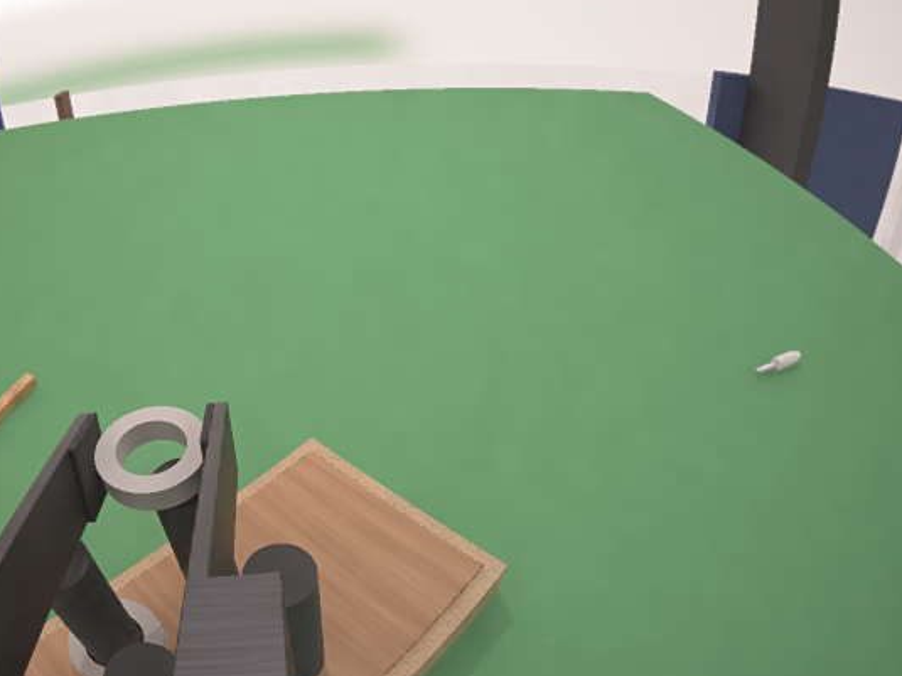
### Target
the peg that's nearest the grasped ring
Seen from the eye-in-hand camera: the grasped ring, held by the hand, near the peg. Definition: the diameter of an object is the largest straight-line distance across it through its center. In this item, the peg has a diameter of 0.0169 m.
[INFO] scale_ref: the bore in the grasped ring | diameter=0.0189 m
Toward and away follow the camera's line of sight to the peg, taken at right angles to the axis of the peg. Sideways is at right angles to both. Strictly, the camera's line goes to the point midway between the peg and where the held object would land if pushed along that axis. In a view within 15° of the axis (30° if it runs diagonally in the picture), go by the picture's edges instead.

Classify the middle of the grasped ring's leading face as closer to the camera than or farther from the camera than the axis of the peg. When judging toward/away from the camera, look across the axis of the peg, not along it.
Farther
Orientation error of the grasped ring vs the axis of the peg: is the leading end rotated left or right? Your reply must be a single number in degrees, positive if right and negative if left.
0
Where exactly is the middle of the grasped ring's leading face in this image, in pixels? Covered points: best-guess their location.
[157, 465]
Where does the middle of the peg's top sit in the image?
[179, 482]
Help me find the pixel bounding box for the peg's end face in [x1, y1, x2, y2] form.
[147, 458, 212, 508]
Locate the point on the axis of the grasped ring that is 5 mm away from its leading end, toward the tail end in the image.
[153, 453]
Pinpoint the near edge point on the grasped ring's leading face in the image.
[171, 508]
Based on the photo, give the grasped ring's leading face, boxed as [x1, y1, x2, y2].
[103, 425, 213, 511]
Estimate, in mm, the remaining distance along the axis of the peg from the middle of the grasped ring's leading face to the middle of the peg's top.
2.0 mm
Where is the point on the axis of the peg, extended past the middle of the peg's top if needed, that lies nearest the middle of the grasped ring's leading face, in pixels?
[178, 477]
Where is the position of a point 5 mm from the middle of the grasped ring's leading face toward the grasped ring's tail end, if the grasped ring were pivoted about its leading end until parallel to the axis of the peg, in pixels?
[153, 453]
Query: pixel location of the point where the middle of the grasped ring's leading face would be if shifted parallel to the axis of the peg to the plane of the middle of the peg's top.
[159, 470]
